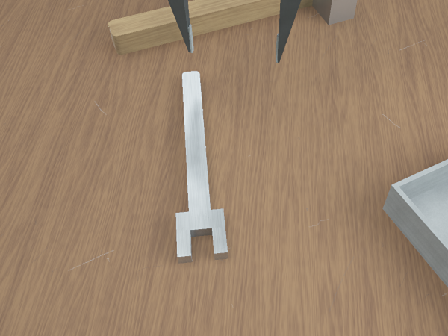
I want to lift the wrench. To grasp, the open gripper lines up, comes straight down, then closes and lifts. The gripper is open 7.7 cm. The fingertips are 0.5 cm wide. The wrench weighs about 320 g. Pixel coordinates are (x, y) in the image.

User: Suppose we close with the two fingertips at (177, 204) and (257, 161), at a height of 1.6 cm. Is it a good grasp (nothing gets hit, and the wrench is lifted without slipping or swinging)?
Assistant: No
